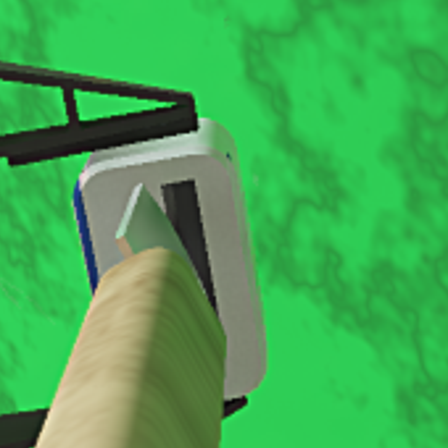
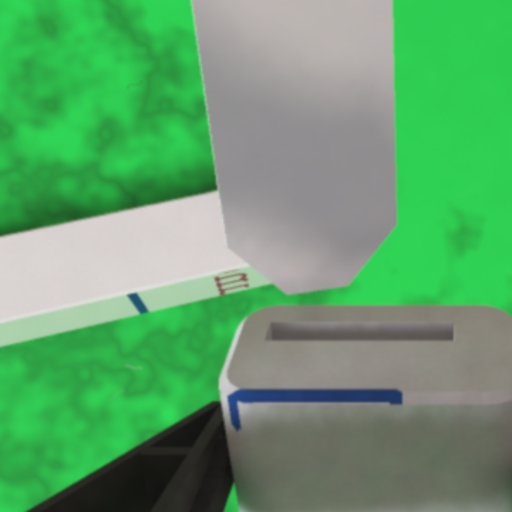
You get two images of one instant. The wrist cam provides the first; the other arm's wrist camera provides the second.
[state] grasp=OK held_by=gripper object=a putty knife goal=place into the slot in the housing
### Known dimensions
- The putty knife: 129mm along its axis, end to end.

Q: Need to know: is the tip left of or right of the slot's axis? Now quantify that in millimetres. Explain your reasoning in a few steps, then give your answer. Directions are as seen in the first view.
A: Tip at (178, 241), slot at (192, 265)
Gap along the axis ≈ 7.1 mm
Pushed straight in, it lands at (179, 231)
Its miss has a component of 13.1 px left
Scale that way ≈ 6.51 px/mm
Offset = 13.1 / 6.51 = 2.0 mm
So: Left, 2.0 mm
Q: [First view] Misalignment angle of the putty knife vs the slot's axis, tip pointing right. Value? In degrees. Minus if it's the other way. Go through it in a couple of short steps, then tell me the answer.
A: Tip at (178, 241)
50 mm back along its center line: (159, 329)
If it were straight, that would be at (166, 327)
The difference has a component of 6.4 px left
At about 8.31 px/mm, that's 6.4 / 8.31 = 0.8 mm
Its back end leans asin(0.8 / 50) = 1° that way, so its tip points right
So: 1
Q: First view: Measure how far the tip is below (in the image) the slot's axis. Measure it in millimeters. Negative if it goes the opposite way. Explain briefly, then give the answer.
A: Tip at (178, 241), slot at (192, 265)
Gap along the axis ≈ 7.1 mm
Pushed straight in, it lands at (179, 231)
Its miss has a component of 33.4 px up in the image
Scale that way ≈ 6.42 px/mm
Offset = 33.4 / 6.42 = 5.2 mm
So: -5.2
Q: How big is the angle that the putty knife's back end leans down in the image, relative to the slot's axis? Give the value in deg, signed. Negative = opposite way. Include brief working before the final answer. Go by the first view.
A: Tip at (178, 241)
50 mm back along its center line: (159, 329)
If it were straight, that would be at (166, 327)
The difference has a component of 1.7 px down in the image
At about 8.04 px/mm, that's 1.7 / 8.04 = 0.2 mm
Its back end leans asin(0.2 / 50) = 0° that way
So: 0
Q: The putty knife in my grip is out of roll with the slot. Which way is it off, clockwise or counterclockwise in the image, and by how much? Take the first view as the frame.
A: Counterclockwise, by 18°.
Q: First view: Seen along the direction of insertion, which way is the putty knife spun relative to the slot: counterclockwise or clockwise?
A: It's spun counterclockwise.
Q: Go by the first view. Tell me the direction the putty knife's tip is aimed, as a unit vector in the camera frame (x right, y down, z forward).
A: [0.04, -0.37, 0.93]
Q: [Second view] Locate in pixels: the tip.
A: (317, 289)
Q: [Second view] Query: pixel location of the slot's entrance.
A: (360, 331)
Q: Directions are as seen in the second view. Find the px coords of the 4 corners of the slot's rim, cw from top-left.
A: (270, 322), (453, 322), (454, 340), (264, 340)
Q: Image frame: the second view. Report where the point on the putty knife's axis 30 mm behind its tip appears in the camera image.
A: (298, 54)
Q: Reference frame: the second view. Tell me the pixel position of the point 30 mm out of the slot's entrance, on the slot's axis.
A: (350, 113)
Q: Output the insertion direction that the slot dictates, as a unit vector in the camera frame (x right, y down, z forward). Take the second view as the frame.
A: [0.00, 0.82, 0.57]
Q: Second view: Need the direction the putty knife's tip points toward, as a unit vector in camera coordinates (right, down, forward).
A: [0.00, 0.81, 0.58]
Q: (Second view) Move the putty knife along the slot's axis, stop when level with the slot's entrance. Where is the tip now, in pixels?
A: (321, 335)
